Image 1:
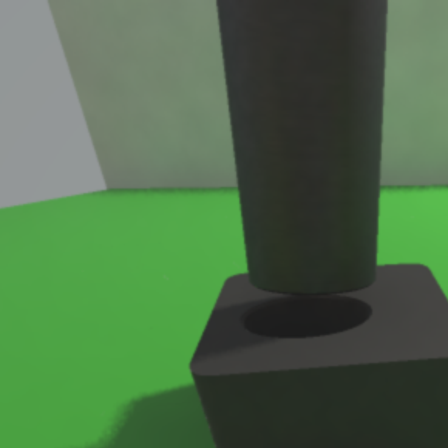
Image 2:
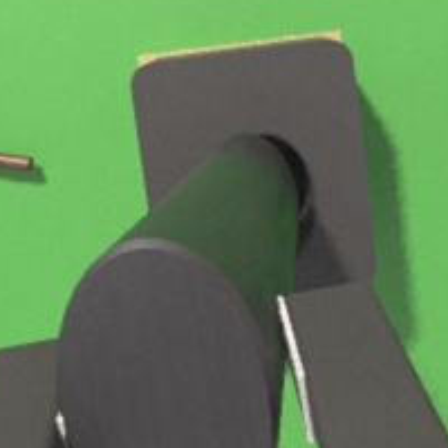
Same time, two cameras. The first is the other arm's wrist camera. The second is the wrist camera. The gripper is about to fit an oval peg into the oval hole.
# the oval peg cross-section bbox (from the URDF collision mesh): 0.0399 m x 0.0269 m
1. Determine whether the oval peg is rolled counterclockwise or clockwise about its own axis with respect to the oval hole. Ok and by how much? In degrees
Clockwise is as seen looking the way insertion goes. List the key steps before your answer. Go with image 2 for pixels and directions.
Across its tip, its midline runs from (211, 205) to (293, 193)
Matched to the oval hole, that would run from (211, 203) to (294, 195)
So it's rolled about 3° counterclockwise
So: counterclockwise, 3°
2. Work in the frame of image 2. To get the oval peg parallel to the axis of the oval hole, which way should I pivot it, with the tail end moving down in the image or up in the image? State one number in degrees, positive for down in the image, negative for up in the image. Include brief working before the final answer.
Tip at (252, 199)
50 mm back along its center line: (237, 234)
If it were straight, that would be at (255, 245)
The difference has a component of 10.6 px up in the image
At about 4.13 px/mm, that's 10.6 / 4.13 = 2.6 mm
Its tail end leans asin(2.6 / 50) = 3° that way, so its tip points down in the image
So: 3
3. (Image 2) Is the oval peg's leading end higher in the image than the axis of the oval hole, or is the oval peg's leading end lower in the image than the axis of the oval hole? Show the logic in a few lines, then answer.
Tip at (252, 199), oval hole at (270, 200)
Gap along the axis ≈ 8.7 mm
Pushed straight in, it lands at (252, 193)
Its miss has a component of 7.5 px up in the image
Scale that way ≈ 3.19 px/mm
Offset = 7.5 / 3.19 = 2.4 mm
So: higher
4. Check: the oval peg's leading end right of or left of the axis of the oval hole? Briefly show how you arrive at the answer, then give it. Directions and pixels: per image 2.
Tip at (252, 199), oval hole at (270, 200)
Gap along the axis ≈ 8.7 mm
Pushed straight in, it lands at (252, 193)
Its miss has a component of 18.7 px left
Scale that way ≈ 3.25 px/mm
Offset = 18.7 / 3.25 = 5.8 mm
So: left
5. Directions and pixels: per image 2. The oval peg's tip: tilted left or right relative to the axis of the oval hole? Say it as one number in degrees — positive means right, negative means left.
5
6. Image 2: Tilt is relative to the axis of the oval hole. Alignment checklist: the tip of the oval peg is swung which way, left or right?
right
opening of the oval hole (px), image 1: (306, 314)
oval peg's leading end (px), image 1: (313, 281)
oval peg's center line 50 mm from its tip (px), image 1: (307, 92)
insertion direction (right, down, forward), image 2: [0.02, -0.11, 0.99]
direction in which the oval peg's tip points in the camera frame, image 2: [0.11, -0.06, 0.99]
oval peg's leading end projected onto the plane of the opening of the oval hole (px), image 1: (316, 306)
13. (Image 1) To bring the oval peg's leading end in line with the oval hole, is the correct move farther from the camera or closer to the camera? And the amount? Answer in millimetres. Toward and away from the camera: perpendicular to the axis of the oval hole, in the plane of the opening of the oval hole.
closer, 5.2 mm
